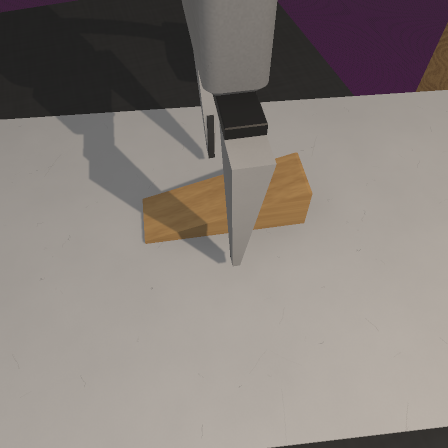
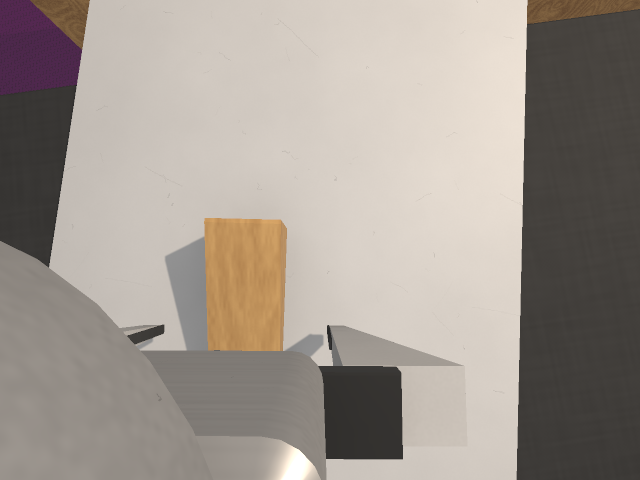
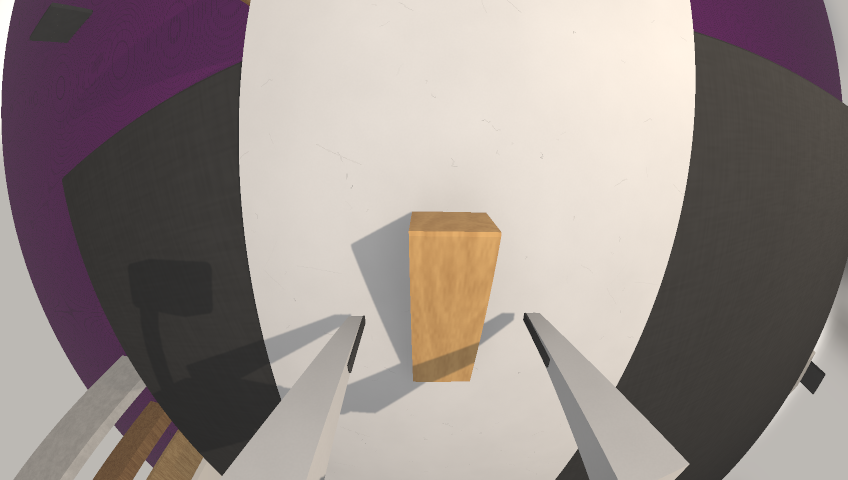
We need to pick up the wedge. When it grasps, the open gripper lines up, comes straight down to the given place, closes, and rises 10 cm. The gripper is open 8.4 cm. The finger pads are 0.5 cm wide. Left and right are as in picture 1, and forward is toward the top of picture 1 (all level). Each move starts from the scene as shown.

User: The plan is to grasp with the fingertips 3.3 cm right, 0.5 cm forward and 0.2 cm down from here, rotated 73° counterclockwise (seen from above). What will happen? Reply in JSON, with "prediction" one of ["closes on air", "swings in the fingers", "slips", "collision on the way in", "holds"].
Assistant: {"prediction": "collision on the way in"}

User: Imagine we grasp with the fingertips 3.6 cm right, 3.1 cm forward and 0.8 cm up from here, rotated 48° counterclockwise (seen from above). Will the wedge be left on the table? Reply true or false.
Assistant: true

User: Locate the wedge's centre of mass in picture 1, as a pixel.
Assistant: (243, 199)
